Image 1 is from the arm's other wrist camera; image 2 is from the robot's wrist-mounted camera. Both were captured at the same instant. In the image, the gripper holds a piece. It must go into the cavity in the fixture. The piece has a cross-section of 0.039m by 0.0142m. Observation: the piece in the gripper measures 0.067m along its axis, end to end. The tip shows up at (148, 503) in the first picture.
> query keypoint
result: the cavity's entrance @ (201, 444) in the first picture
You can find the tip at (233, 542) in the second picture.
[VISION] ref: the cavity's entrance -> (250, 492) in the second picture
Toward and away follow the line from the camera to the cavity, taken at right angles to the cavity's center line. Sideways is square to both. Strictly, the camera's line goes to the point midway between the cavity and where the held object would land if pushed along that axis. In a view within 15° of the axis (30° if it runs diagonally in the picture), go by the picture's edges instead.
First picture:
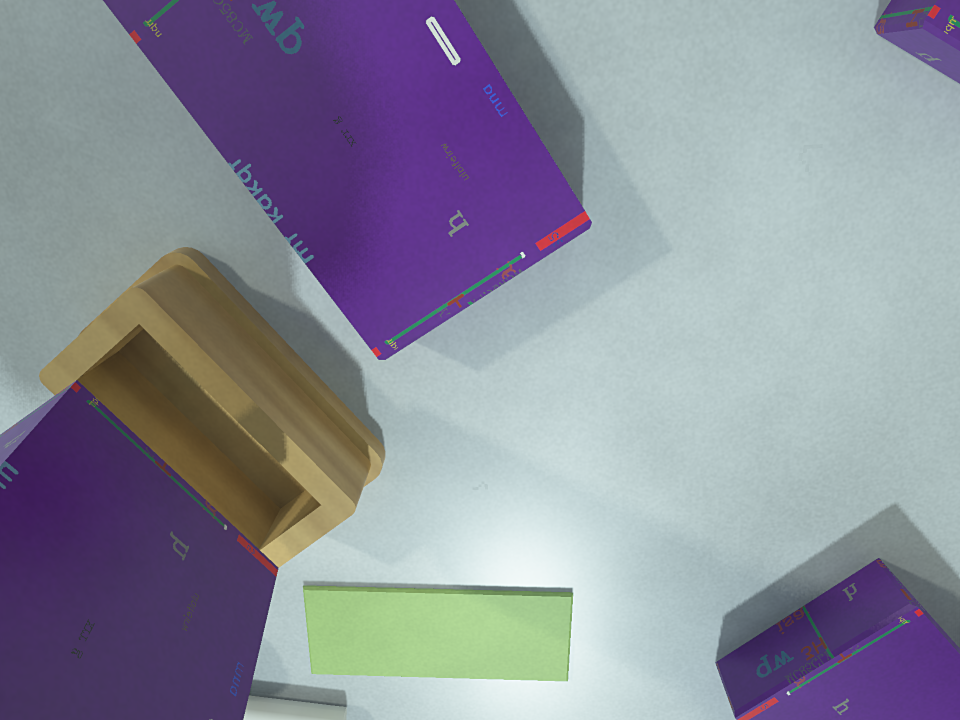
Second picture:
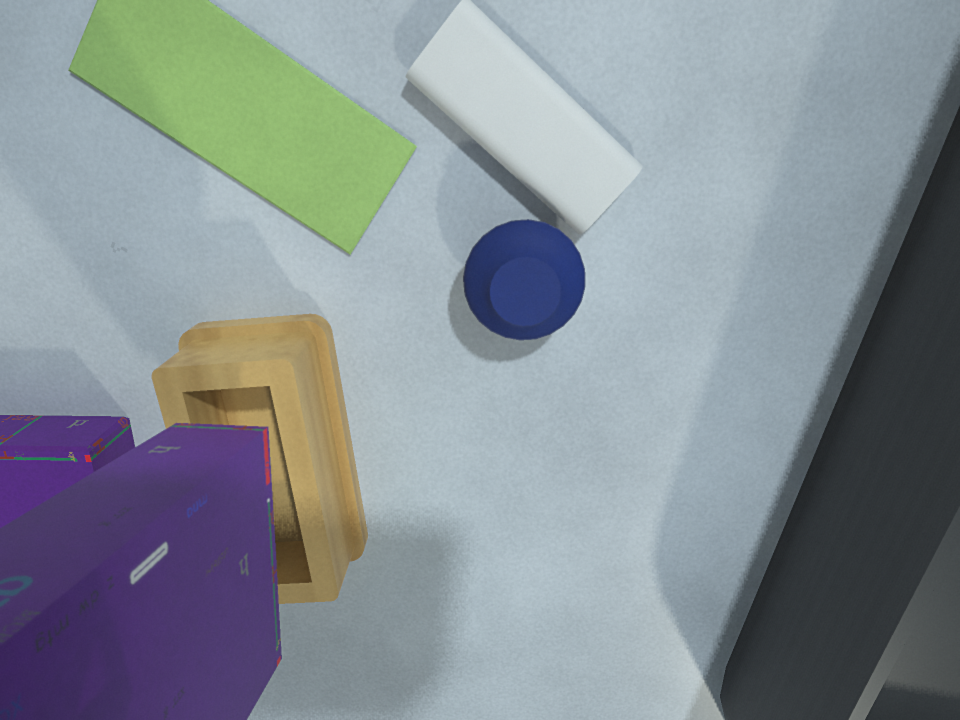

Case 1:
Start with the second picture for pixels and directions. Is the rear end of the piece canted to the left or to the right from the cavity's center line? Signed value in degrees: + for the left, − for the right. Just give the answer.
7

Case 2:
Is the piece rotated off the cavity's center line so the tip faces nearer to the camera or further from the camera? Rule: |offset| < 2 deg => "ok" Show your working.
If it were straight, the piece would be seen about 41° from end-on
It's seen about 37° from end-on
Its rear end leans 41 - 37 = 4° nearer to the camera, so its tip points further from the camera
Final answer: Further

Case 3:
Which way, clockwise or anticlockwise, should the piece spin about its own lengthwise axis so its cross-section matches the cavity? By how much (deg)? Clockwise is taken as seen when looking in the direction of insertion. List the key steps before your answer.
Across its tip, its midline runs from (193, 540) to (272, 544)
Matched to the cavity, that would run from (194, 543) to (272, 541)
So it's rolled about 5° clockwise
Final answer: 5 deg anticlockwise

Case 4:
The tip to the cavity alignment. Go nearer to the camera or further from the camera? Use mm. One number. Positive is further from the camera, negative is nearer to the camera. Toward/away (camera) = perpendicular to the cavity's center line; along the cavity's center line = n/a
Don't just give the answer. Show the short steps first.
The second picture: tip at (233, 542), cavity at (250, 492)
The first picture: tip at (148, 503), cavity at (201, 444)
Let g be the gap along the axis, d the offset away from the second picture's camera, and s the offset to the right in the second picture
s ≈ 1.9 mm
In the second picture it looks 7.7 mm out along the axis: 0.61 g + 0.8 d - 0.01 s = 7.7
In the first picture it looks 10.5 mm out along the axis: 0.58 g - 0.61 d + 0.55 s = 10.5
Solving: g = 14.7 mm, d = -1.5 mm
Final answer: 1.5

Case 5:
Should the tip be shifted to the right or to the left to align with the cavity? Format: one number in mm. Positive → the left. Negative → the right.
1.9
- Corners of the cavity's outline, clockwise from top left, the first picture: (75, 380), (139, 323), (321, 505), (257, 552)
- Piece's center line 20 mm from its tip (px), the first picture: (94, 607)
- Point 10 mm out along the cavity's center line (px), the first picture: (175, 476)
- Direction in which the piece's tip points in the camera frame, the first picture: [-0.09, -0.43, 0.90]
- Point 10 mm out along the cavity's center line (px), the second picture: (229, 525)
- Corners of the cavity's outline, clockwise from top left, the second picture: (182, 392), (269, 385), (312, 582), (233, 586)
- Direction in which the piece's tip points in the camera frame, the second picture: [0.09, -0.22, 0.97]
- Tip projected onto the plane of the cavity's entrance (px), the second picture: (264, 491)
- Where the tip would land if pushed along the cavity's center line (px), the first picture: (191, 453)
